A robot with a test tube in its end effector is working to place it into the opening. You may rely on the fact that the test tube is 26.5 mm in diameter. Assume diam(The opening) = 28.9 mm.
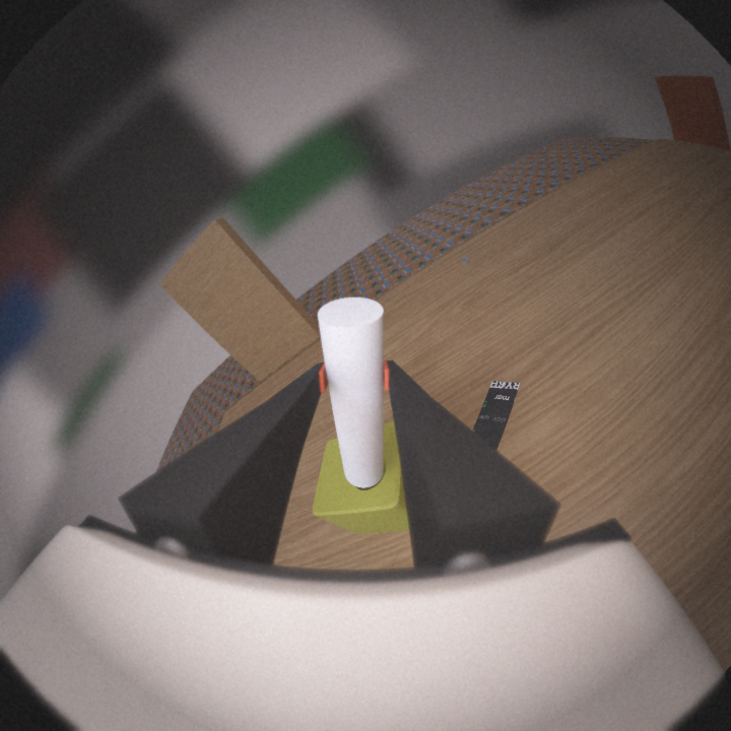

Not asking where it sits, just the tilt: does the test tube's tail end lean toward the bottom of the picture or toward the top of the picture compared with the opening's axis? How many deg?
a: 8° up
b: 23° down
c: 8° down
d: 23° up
d

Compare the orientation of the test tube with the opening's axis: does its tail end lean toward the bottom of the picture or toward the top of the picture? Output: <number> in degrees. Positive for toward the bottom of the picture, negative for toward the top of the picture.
-23

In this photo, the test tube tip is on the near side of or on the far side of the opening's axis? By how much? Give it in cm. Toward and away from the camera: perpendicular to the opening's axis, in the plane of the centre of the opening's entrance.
0.4 cm to the near side

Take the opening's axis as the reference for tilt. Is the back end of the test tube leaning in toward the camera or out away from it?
toward

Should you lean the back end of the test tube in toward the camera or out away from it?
away
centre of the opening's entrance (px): [368, 472]
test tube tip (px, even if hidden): [364, 471]
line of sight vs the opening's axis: 44°
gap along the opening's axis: 0.8 cm
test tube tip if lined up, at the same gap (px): [362, 467]
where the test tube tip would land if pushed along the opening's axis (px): [370, 476]
